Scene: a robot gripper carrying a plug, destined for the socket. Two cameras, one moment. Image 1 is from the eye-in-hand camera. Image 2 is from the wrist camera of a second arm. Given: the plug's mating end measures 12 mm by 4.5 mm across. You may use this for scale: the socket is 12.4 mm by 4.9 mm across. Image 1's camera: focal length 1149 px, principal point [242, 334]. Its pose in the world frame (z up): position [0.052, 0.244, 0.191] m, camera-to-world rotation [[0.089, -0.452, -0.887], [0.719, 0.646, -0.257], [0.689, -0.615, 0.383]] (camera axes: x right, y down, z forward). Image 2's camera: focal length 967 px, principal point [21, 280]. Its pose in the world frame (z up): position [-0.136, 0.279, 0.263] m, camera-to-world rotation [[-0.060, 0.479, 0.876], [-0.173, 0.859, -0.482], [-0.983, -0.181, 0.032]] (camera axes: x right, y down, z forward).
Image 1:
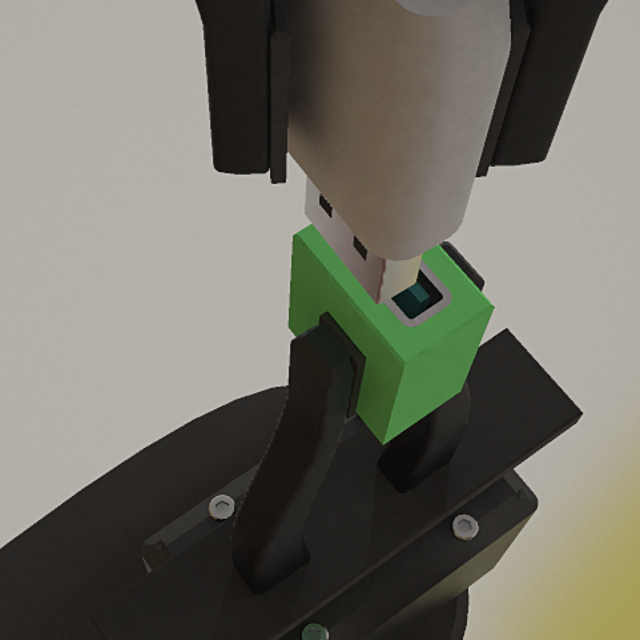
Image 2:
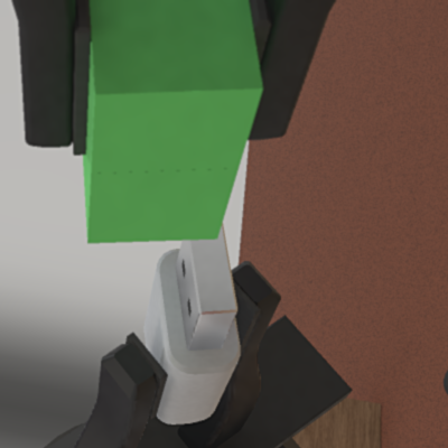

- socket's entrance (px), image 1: [392, 268]
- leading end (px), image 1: [359, 247]
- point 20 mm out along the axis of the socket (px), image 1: [414, 166]
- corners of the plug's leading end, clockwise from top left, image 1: [303, 213], [342, 191], [417, 283], [377, 307]
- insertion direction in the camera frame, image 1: [0.01, 0.43, 0.90]
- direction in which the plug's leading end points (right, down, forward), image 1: [0.02, 0.45, 0.89]
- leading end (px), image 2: [211, 265]
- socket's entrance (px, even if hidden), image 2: [144, 157]
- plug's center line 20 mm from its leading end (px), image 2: [190, 330]
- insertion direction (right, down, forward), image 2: [-0.04, -0.44, -0.90]
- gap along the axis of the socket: 19 mm
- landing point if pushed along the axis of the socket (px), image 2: [237, 181]
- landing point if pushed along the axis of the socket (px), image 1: [345, 334]
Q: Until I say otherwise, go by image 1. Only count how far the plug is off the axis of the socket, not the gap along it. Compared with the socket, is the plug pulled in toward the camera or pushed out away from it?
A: Pulled in
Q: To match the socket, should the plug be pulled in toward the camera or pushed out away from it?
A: Pushed out
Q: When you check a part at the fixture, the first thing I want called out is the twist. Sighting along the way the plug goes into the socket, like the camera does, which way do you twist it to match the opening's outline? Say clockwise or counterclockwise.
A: counterclockwise
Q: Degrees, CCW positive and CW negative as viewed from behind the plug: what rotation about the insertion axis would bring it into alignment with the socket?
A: 2.3°
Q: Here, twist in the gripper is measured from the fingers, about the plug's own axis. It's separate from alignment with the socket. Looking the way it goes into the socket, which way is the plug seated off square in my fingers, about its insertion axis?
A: Counterclockwise
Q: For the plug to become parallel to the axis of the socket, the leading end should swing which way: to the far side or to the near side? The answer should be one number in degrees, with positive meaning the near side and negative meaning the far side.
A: -0.8
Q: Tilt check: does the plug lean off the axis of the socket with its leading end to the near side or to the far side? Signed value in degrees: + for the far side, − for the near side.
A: -0.8
